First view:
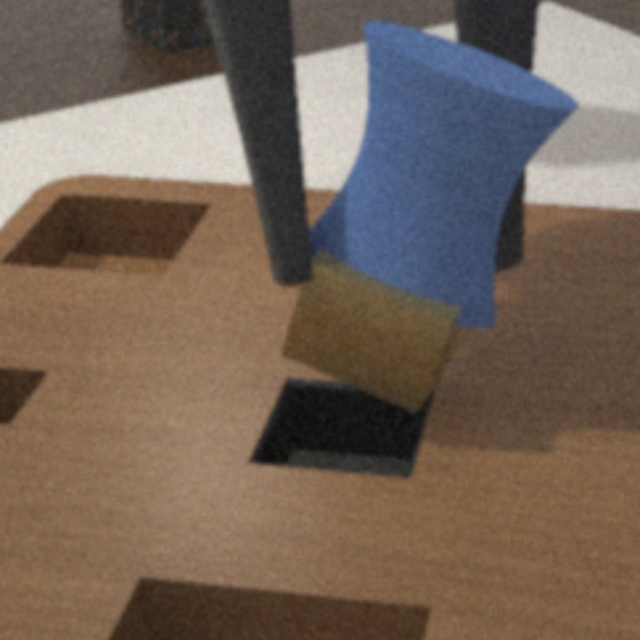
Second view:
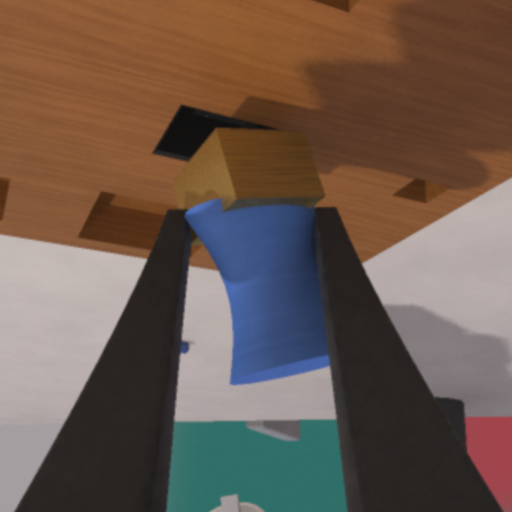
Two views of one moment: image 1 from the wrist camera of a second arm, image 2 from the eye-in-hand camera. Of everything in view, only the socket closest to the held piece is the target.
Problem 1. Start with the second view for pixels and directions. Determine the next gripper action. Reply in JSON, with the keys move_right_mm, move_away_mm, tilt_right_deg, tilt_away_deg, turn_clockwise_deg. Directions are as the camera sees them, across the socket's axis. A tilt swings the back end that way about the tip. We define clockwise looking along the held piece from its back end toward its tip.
{"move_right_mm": -5.3, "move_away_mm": 8.1, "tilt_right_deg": -18, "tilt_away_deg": -1, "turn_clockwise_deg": -7}
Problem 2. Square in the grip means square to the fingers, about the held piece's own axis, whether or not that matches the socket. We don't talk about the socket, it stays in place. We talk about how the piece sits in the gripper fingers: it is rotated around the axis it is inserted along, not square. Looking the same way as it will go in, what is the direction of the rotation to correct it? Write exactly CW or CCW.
CCW
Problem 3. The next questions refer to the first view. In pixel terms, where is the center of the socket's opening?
(345,425)
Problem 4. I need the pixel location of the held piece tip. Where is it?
(370,356)
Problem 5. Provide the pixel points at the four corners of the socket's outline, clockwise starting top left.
(290,380), (430,392), (406,475), (253,460)
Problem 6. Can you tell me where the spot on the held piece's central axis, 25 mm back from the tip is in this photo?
(416,222)
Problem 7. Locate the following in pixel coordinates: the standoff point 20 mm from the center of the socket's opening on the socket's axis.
(342,316)
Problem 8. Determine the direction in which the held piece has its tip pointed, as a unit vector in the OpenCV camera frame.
[-0.30, 0.85, 0.43]
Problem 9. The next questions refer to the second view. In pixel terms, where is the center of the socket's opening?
(215,142)
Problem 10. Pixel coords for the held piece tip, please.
(236,155)
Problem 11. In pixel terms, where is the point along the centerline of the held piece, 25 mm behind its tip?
(265,252)
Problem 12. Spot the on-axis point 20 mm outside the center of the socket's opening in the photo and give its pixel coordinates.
(210,216)
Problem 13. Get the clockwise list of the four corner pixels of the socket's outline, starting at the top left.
(183,107), (278,131), (241,172), (155,152)
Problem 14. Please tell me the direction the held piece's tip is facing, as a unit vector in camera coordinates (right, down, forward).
[-0.27, -0.92, 0.29]
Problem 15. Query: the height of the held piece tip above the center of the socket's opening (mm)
7.6
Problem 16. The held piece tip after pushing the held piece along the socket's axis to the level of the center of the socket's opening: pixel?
(237,126)
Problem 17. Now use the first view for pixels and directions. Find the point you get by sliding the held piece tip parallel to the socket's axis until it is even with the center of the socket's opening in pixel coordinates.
(371,395)
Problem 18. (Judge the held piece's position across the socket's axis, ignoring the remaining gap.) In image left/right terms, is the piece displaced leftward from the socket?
No
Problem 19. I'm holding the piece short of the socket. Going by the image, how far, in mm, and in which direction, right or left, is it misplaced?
4.3 mm, right
